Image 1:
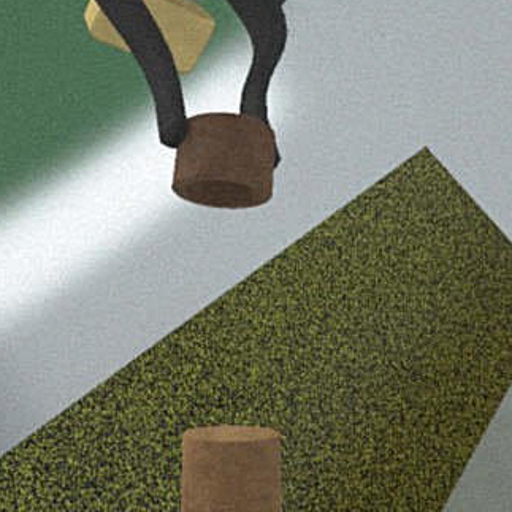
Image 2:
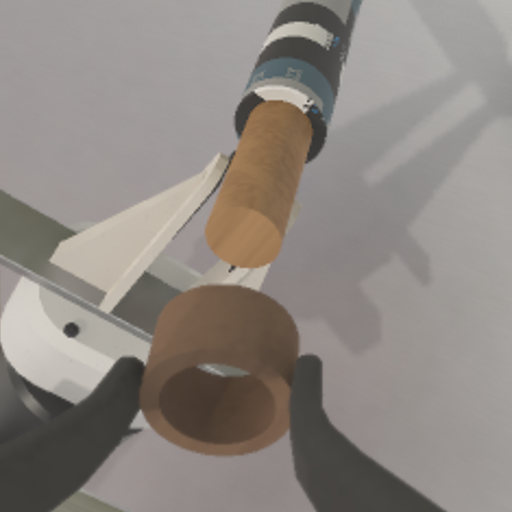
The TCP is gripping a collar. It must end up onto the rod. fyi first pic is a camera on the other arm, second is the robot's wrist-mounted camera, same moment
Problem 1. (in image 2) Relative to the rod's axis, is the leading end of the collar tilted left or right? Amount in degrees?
Left, 6°

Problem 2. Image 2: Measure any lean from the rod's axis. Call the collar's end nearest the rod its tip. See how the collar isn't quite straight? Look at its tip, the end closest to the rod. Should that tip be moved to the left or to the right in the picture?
Right

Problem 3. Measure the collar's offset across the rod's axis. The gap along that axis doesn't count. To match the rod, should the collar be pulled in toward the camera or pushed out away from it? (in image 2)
Pushed out

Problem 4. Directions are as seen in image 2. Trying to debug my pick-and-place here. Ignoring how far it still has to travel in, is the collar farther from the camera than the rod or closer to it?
Closer

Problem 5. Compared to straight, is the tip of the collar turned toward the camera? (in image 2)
No

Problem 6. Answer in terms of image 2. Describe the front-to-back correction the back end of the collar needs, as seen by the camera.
Leaning away from the camera

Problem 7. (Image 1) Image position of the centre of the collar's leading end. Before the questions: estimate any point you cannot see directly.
(221, 193)

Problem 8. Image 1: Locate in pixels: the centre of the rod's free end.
(231, 433)

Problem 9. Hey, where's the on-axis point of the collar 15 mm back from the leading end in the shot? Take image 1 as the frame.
(226, 137)

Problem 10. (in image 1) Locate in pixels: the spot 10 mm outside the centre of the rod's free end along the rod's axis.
(231, 375)

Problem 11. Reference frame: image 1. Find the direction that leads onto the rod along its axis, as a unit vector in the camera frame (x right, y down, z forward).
[0.00, 0.95, -0.31]

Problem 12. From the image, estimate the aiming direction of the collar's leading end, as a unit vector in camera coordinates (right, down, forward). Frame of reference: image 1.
[-0.08, 0.91, -0.41]

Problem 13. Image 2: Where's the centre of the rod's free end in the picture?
(243, 238)

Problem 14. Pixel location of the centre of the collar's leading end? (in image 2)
(228, 338)

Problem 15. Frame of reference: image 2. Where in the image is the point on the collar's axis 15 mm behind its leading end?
(218, 401)

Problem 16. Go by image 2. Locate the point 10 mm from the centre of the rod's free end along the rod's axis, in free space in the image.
(233, 266)

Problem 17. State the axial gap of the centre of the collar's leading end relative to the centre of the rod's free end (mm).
50.0 mm

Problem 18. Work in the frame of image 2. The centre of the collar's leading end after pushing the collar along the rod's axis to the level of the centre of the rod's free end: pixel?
(278, 177)

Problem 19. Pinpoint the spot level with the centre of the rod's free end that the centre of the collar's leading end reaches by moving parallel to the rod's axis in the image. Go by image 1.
(220, 418)

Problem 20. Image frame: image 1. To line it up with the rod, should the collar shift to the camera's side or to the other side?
the camera's side

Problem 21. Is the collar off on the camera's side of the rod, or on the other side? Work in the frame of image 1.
the other side
